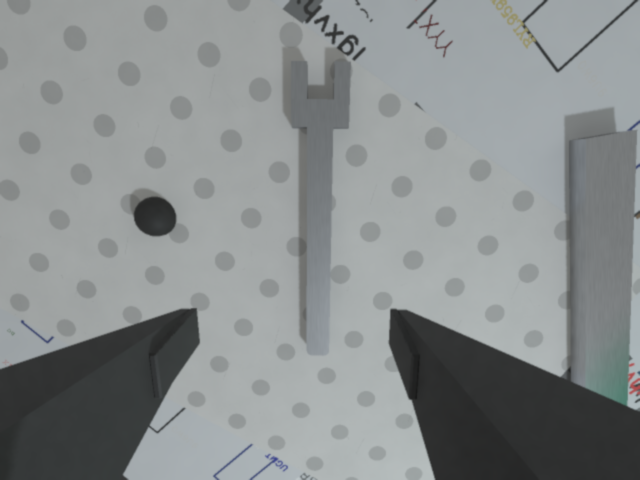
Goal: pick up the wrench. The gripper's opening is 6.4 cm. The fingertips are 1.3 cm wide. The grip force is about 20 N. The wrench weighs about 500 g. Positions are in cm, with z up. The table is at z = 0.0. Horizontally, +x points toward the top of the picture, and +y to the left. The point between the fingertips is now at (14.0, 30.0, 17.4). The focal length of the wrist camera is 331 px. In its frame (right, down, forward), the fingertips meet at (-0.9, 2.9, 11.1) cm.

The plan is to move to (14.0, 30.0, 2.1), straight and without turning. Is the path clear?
Yes

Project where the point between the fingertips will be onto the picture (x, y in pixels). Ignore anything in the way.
(310, 233)

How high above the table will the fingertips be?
2.1 cm

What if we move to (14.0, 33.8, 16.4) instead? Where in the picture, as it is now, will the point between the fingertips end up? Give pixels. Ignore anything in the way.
(192, 311)

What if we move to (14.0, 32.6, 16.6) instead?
(223, 314)

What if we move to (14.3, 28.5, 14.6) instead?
(335, 288)

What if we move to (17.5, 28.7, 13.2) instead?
(331, 206)

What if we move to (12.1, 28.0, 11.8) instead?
(343, 307)

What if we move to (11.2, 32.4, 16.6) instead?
(233, 383)

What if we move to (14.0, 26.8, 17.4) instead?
(390, 326)

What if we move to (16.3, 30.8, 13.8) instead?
(281, 237)
